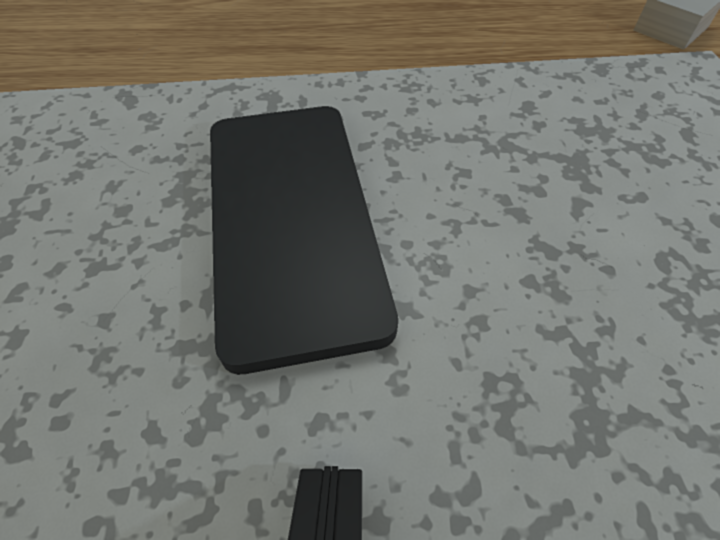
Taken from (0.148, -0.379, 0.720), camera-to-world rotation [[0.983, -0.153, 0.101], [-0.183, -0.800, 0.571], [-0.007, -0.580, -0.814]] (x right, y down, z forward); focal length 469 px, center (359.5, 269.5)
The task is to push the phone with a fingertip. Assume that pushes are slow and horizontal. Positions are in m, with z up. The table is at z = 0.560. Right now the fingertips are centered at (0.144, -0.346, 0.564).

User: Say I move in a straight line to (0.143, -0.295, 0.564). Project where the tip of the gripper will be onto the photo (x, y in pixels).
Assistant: (309, 334)

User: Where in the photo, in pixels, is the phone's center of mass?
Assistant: (290, 215)

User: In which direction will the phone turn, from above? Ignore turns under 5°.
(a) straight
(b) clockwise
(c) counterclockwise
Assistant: a
